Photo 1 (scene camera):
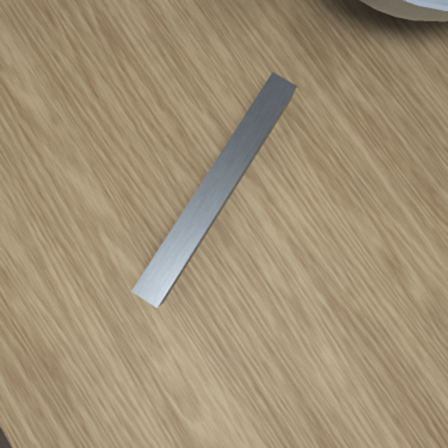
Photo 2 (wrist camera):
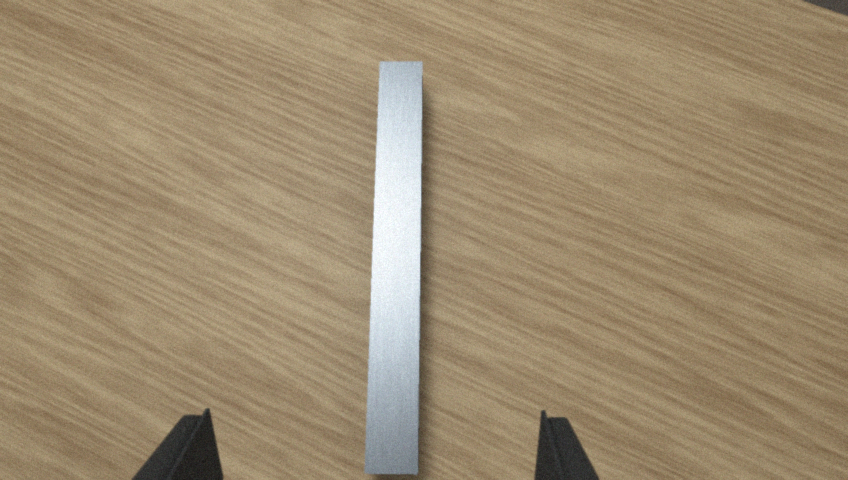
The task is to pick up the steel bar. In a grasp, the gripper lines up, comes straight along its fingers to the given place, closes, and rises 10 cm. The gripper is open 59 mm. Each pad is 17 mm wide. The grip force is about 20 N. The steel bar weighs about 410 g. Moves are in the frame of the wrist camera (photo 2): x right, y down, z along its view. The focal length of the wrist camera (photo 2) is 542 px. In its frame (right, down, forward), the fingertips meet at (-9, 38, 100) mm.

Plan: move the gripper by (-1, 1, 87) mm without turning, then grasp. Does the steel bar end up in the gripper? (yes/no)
no

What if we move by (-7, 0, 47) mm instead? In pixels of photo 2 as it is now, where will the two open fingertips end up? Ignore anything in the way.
(256, 378) and (473, 379)
